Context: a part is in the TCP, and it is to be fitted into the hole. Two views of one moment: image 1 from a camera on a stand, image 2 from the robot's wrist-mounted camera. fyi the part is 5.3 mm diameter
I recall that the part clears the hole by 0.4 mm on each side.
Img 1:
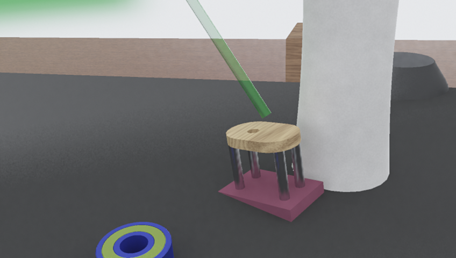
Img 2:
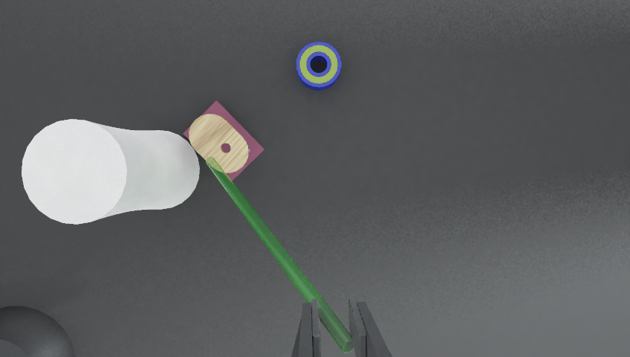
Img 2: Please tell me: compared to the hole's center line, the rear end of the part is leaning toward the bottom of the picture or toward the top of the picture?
Down
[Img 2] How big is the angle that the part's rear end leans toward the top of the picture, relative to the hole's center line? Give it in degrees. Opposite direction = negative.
-18
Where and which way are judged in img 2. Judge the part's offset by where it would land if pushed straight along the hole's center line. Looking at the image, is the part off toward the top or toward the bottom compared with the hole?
It's off toward the bottom of the image.
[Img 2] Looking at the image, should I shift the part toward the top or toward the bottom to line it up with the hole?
Shift it toward the top of the image.
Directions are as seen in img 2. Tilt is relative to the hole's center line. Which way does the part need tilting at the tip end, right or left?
Right
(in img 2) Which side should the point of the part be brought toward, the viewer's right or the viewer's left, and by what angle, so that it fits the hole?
The viewer's right, 23°
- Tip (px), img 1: (266, 115)
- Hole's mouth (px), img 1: (253, 131)
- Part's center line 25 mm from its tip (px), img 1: (239, 74)
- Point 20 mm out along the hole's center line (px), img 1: (247, 91)
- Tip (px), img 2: (210, 160)
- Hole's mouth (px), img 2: (225, 148)
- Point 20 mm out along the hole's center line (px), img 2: (222, 150)
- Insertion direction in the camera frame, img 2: [-0.10, -0.13, 0.99]
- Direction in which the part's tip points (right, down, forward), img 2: [-0.47, -0.42, 0.78]
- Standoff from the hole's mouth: 0.004 m
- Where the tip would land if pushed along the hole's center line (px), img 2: (211, 160)
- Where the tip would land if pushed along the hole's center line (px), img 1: (267, 123)
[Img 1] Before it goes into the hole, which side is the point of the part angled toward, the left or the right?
It's angled toward the right.
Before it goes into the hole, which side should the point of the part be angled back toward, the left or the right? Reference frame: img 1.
It should be angled back toward the left.
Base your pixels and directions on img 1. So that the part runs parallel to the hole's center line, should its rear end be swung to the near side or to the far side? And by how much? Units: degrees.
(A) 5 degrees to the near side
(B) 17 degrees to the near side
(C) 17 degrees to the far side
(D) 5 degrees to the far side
B
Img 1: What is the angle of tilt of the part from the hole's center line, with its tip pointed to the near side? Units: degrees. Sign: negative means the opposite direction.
17
